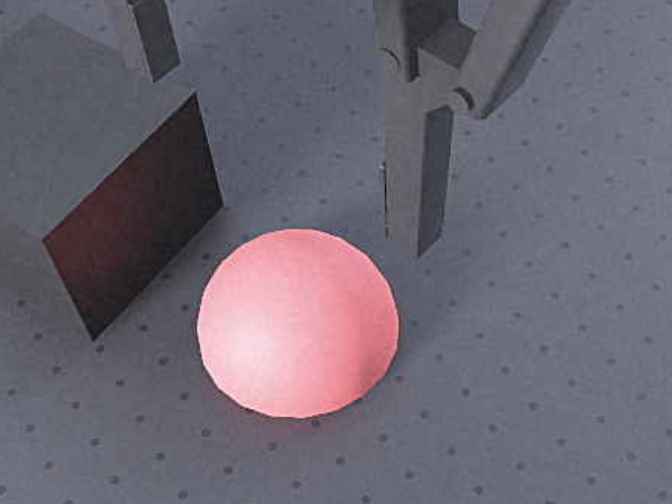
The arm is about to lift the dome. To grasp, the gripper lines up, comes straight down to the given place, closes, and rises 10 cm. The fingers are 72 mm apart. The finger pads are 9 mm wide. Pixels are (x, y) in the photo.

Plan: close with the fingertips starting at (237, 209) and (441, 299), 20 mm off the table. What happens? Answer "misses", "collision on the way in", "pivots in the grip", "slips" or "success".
slips
